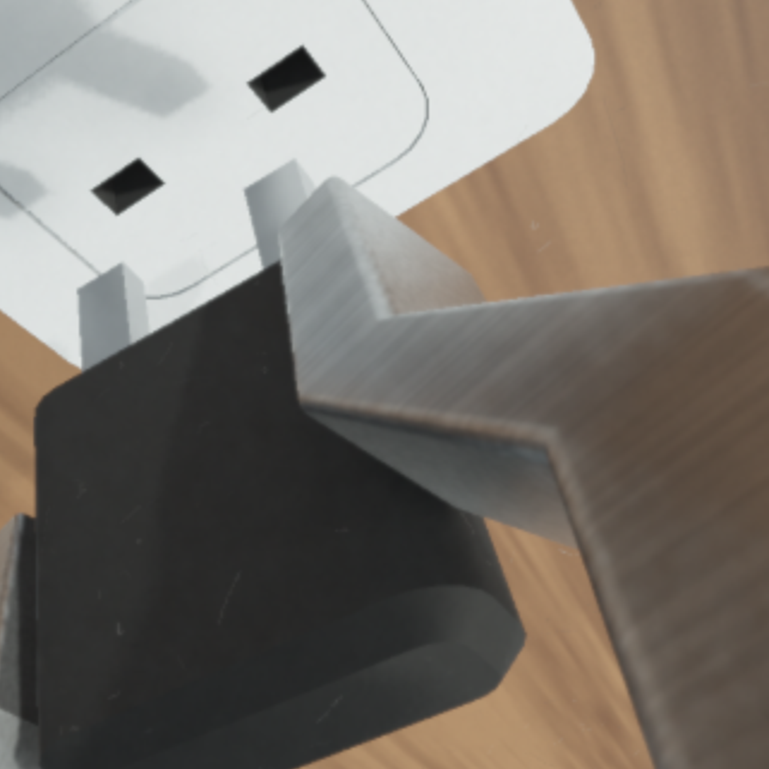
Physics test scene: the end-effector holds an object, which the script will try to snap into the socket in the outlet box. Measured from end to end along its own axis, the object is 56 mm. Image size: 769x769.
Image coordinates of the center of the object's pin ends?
(191, 234)
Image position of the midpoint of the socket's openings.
(204, 135)
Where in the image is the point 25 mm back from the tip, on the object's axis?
(222, 409)
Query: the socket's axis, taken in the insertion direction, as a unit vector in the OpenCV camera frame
[-0.12, -0.71, 0.69]
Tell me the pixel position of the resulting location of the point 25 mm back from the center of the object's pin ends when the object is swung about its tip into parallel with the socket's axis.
(222, 409)
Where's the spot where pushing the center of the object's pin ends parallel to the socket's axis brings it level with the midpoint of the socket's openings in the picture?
(180, 175)
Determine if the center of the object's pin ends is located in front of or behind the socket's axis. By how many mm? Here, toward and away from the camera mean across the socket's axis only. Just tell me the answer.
5 mm behind
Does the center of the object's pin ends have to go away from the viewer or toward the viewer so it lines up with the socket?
toward
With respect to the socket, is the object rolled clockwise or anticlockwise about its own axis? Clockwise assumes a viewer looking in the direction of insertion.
clockwise
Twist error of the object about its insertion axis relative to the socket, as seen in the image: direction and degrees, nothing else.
clockwise 2°
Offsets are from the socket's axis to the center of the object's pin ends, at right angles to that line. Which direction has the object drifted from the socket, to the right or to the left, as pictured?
It has drifted to the left.
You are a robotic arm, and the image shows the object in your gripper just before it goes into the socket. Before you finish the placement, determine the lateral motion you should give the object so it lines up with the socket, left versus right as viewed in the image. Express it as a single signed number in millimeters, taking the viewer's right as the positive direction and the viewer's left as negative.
+3 mm
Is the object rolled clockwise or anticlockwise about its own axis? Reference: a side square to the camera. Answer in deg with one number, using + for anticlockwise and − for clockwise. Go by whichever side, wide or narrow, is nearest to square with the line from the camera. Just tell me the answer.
26
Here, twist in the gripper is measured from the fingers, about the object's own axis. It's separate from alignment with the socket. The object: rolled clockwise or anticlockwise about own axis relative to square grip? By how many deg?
18 degrees clockwise
